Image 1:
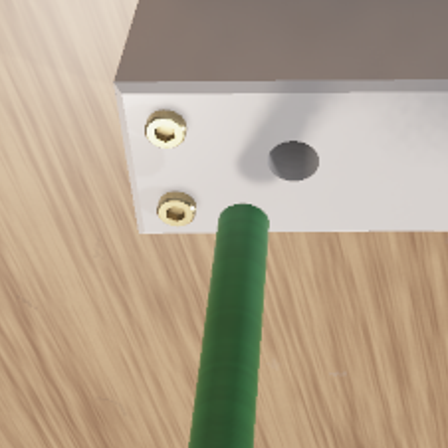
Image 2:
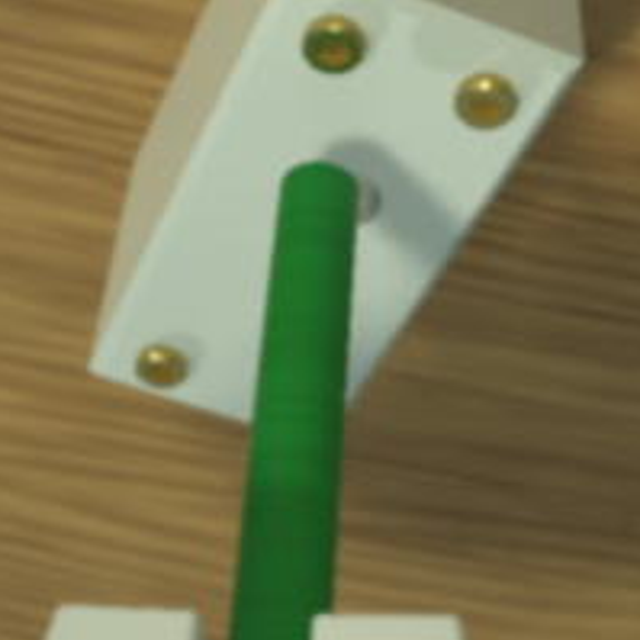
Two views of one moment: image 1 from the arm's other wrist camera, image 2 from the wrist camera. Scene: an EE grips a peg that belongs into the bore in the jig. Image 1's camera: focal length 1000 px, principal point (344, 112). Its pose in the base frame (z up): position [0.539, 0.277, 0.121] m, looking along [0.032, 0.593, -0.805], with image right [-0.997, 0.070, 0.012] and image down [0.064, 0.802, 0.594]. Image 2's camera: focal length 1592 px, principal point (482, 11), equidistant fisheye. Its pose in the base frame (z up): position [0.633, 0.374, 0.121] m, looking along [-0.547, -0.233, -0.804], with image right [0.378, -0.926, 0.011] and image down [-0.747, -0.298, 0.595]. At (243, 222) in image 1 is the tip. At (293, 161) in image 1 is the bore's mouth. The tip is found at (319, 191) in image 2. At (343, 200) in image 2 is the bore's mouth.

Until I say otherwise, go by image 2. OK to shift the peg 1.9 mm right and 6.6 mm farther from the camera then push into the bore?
Yes. It's already straight, so go ahead.
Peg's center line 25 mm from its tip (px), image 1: (225, 401)
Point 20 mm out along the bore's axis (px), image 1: (287, 285)
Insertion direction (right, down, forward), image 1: [-0.01, -0.59, 0.80]
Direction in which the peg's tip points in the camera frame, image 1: [-0.01, -0.59, 0.80]
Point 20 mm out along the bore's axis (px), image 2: (328, 395)
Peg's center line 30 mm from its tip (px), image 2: (288, 528)
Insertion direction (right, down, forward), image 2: [-0.01, -0.59, 0.80]
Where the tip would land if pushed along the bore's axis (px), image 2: (324, 135)
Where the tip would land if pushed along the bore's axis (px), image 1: (247, 187)
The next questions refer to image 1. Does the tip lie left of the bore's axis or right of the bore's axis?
Left
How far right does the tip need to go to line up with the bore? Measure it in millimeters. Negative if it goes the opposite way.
+5.2
